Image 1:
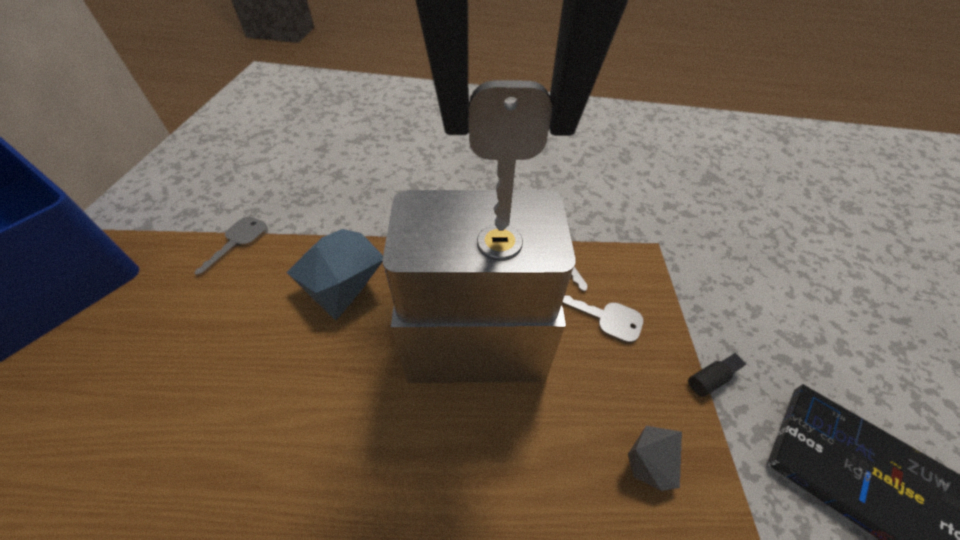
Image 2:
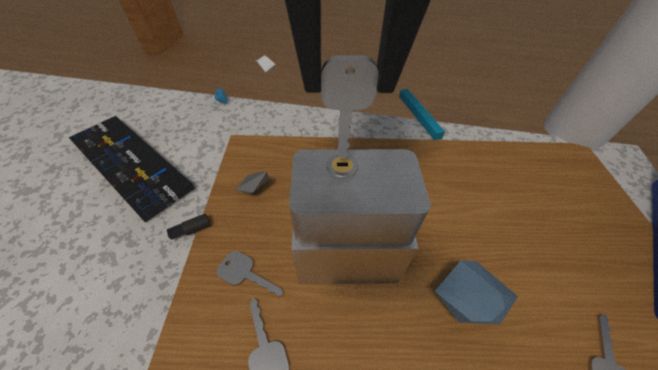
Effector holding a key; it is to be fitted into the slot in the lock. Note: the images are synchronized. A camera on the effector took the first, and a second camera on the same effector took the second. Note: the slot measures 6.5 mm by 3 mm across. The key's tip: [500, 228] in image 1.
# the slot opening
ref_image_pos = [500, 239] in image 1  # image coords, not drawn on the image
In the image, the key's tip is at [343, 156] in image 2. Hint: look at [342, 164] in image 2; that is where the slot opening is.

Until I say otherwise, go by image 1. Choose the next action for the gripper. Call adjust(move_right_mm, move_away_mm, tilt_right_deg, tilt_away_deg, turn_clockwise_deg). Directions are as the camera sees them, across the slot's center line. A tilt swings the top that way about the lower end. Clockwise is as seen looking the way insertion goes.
adjust(0.1, 0.0, 0, 0, 0)
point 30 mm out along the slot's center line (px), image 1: [504, 178]
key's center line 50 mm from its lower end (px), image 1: [510, 103]
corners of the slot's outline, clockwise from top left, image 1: [491, 237], [508, 236], [508, 242], [491, 242]
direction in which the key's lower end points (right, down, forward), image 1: [-0.02, 0.63, 0.78]
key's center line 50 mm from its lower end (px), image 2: [349, 71]
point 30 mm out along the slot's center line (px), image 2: [345, 122]
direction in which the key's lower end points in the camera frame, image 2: [-0.02, 0.63, 0.78]
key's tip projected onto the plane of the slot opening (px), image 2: [342, 164]
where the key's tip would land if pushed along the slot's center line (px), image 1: [499, 239]
